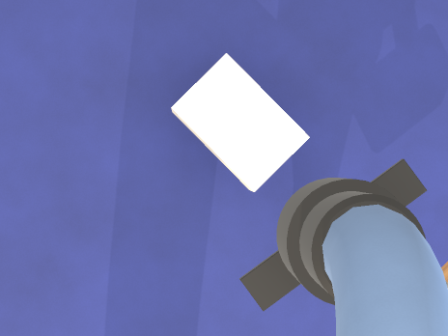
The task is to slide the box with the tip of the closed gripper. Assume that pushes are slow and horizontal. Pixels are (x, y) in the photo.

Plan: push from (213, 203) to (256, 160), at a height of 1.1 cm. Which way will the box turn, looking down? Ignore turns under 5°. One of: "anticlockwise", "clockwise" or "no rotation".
anticlockwise
